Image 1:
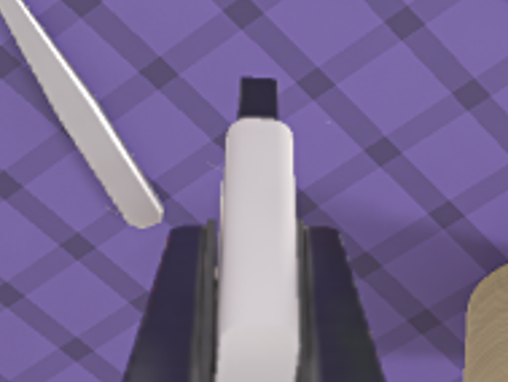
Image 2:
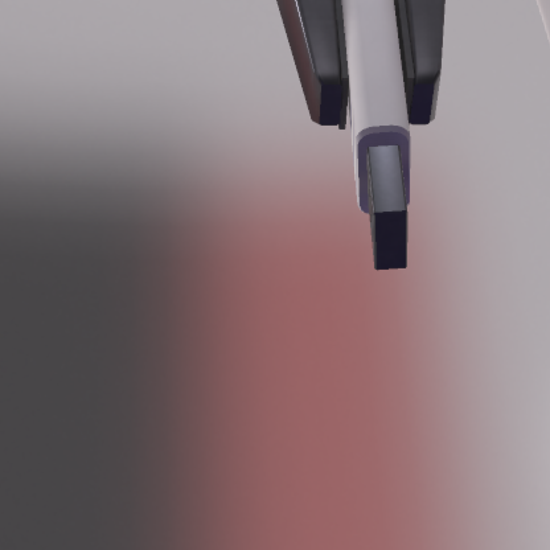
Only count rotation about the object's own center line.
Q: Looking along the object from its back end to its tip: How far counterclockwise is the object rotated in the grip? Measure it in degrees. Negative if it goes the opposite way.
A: -5
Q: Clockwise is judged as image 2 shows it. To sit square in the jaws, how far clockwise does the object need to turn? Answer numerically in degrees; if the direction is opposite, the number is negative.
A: 5
